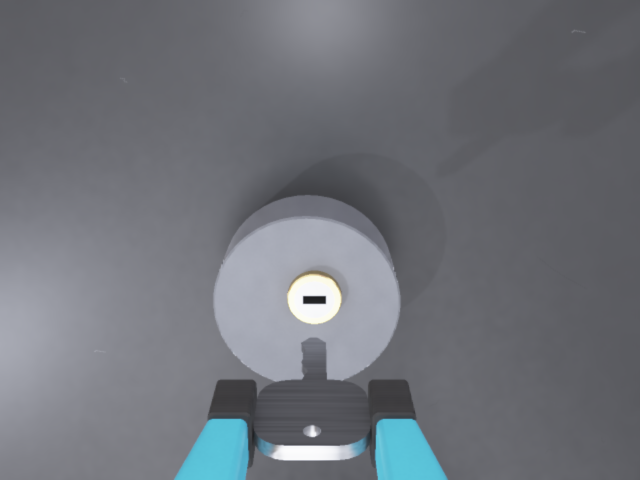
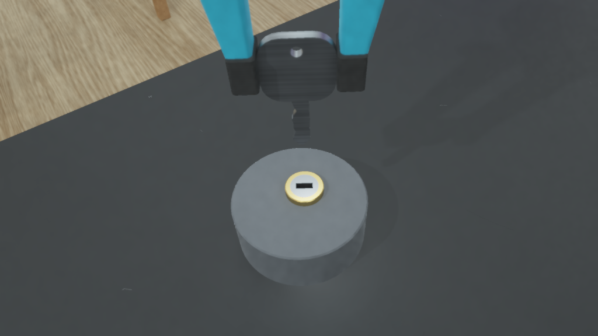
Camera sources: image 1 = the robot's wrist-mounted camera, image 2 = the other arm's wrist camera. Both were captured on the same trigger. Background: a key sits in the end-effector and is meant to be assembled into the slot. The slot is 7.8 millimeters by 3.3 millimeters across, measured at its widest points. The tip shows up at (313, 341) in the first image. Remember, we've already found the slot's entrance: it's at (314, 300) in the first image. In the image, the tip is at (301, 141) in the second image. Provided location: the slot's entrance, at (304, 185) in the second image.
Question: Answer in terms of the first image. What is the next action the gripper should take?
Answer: It's lined up and straight, so slide it straight in.
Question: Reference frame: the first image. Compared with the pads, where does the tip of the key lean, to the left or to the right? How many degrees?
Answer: 0.0°
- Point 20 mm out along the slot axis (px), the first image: (313, 328)
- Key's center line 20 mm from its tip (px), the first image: (312, 379)
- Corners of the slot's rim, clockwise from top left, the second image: (295, 183), (312, 182), (312, 188), (295, 188)
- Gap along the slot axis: 28.8 mm
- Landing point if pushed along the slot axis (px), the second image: (304, 185)
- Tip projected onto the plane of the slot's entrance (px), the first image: (314, 299)
